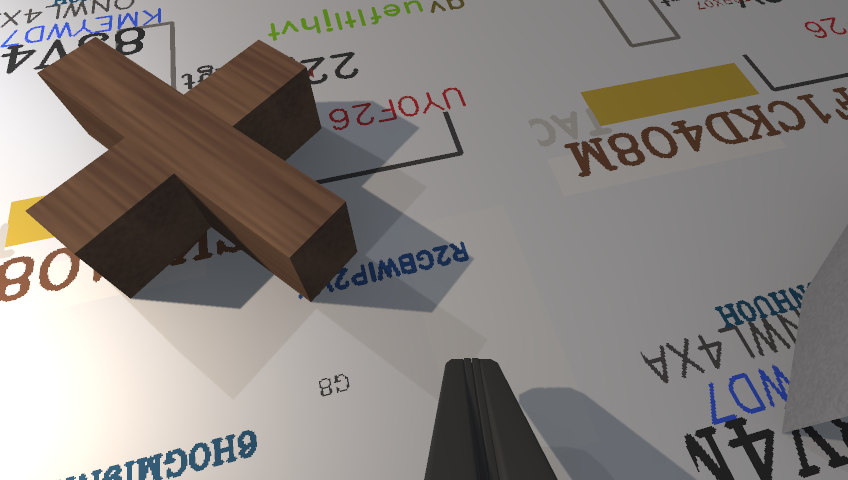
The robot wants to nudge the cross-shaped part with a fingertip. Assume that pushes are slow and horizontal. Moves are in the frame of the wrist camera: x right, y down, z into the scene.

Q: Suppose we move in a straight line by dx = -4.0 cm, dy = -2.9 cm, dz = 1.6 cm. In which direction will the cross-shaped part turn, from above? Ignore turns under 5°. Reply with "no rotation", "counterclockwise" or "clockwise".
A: no rotation

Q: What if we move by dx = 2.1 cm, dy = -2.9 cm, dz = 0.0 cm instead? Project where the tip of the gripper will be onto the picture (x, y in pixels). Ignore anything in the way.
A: (577, 218)
